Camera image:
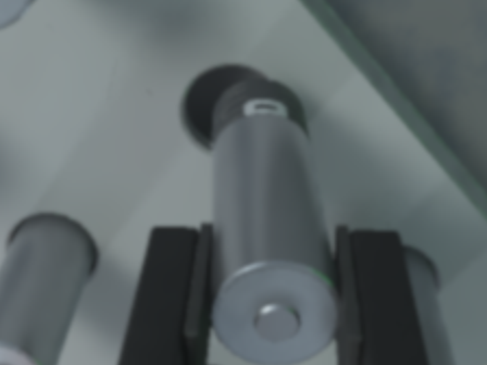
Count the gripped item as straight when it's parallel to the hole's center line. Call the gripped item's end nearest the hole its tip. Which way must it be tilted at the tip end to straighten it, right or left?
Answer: right
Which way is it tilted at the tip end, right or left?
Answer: left
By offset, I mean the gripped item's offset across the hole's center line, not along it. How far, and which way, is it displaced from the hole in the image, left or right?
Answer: 4 mm right
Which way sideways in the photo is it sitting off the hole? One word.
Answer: right
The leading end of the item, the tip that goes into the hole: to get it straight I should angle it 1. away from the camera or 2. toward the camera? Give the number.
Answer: 1
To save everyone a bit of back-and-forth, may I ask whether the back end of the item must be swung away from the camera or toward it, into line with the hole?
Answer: Toward
